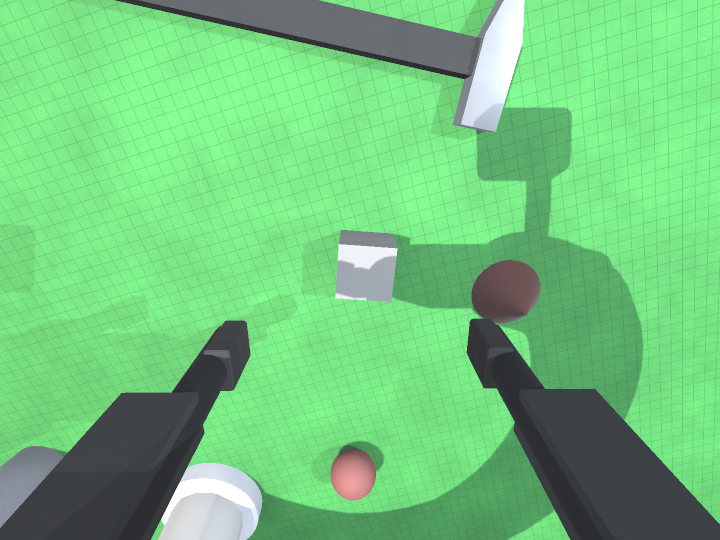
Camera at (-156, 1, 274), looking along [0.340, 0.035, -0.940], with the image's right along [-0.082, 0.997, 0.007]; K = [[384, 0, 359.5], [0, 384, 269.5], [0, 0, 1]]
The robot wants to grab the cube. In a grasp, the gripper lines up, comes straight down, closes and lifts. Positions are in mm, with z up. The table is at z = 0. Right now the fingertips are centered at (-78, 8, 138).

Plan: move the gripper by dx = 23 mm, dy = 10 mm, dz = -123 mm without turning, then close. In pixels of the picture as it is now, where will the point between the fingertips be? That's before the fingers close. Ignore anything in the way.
(368, 280)

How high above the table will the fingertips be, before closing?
15 mm

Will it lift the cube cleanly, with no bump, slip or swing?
Yes.
